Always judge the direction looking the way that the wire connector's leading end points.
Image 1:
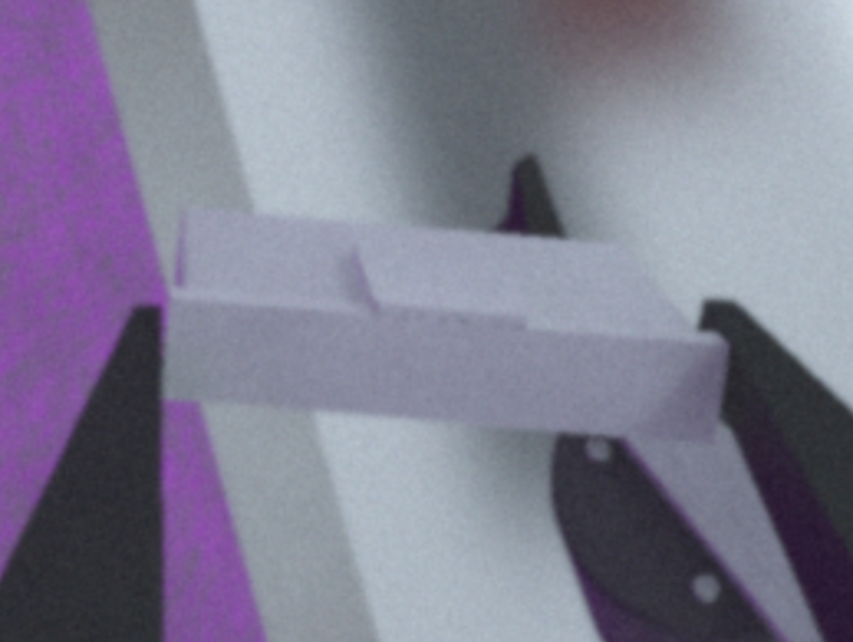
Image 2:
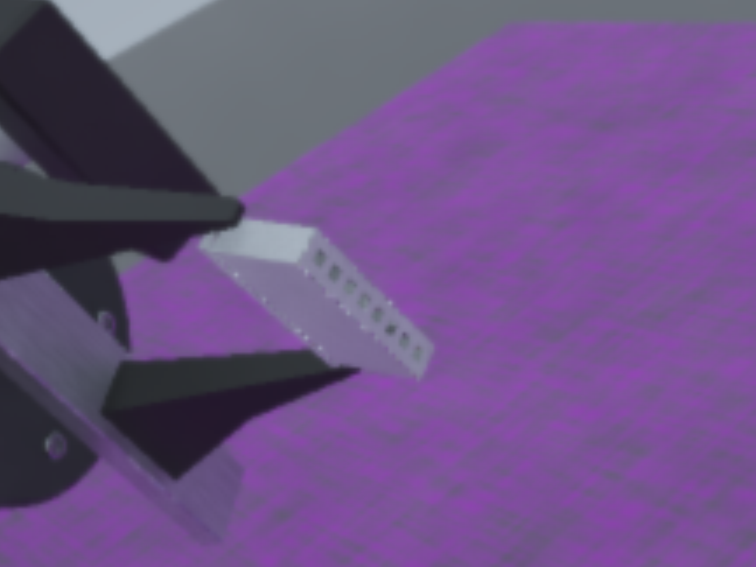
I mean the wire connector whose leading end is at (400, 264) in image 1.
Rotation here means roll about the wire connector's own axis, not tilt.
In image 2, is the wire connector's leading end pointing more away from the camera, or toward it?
toward
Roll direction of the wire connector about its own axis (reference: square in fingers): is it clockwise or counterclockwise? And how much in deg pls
clockwise, 5 deg
